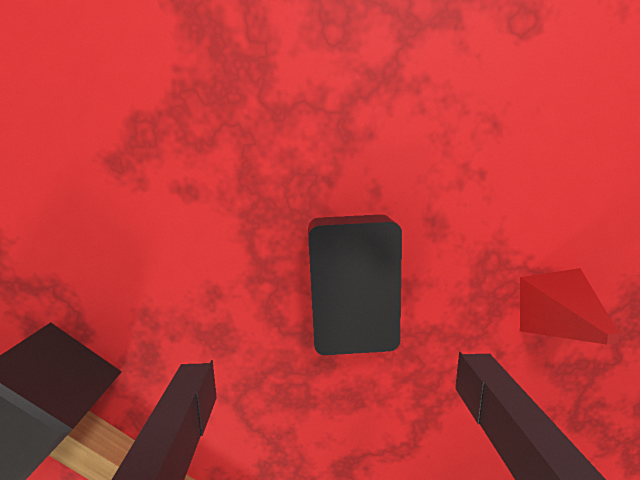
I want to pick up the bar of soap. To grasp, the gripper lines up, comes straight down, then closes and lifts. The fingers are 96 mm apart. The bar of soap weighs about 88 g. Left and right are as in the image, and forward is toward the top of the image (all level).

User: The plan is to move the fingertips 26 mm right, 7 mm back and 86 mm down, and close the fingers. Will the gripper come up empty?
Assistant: No.

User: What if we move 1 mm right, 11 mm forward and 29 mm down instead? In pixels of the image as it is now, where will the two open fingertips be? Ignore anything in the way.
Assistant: (232, 318) and (435, 312)

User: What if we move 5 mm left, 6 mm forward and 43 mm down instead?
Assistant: (226, 314) and (412, 309)

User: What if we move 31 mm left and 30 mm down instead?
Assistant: (165, 340) and (367, 333)

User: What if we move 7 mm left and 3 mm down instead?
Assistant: (199, 374) and (436, 366)

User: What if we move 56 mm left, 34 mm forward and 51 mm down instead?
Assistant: (124, 257) and (313, 252)

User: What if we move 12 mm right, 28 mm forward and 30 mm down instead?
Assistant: (253, 283) and (459, 278)

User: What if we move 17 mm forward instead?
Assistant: (211, 341) and (461, 333)
